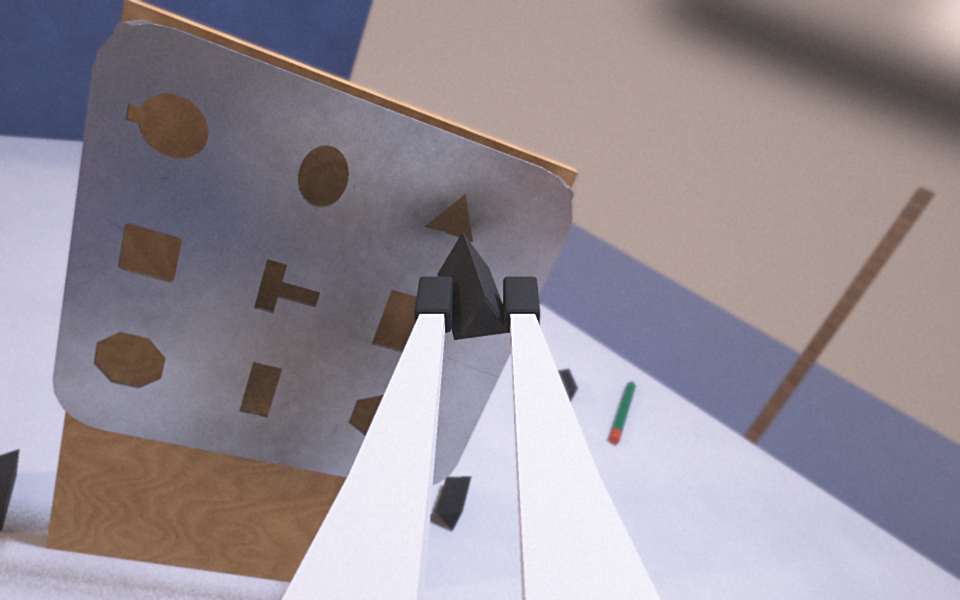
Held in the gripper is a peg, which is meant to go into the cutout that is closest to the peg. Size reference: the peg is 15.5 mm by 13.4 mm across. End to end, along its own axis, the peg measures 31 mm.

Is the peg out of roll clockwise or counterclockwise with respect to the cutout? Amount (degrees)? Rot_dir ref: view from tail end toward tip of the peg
counterclockwise, 23 degrees
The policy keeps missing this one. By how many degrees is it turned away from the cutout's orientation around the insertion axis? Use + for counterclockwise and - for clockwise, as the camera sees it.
23°
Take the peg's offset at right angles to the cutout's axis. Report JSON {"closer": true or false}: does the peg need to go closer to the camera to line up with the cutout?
{"closer": true}
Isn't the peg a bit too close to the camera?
No
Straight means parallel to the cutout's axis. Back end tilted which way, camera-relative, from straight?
Away from the camera.
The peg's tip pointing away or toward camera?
toward
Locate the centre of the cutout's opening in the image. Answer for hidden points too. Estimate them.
[454, 221]
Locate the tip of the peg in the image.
[462, 256]
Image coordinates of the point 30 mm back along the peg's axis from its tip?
[483, 321]
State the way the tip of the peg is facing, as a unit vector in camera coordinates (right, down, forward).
[-0.21, -0.59, 0.78]
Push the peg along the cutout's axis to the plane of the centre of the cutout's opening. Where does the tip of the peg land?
[458, 239]
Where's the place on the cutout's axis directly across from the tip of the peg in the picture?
[458, 237]
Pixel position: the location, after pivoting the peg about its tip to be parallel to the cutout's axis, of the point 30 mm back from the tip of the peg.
[475, 305]
